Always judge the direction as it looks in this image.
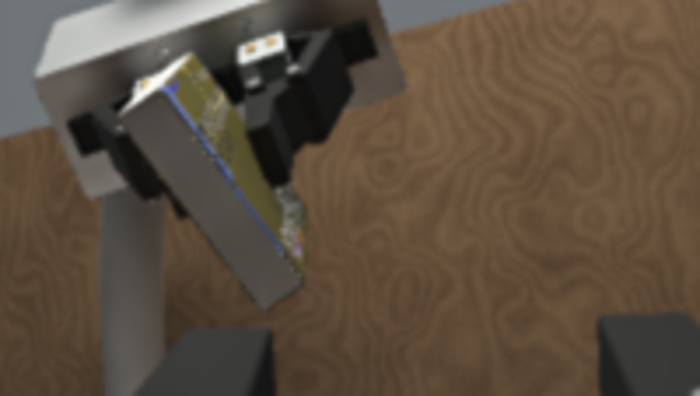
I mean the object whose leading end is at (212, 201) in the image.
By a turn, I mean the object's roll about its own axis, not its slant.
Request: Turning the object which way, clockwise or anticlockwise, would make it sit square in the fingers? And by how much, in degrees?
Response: clockwise, 16.8 degrees
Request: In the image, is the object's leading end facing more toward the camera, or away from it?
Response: toward
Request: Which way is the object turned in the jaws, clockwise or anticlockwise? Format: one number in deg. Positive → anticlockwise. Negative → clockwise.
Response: 16.8
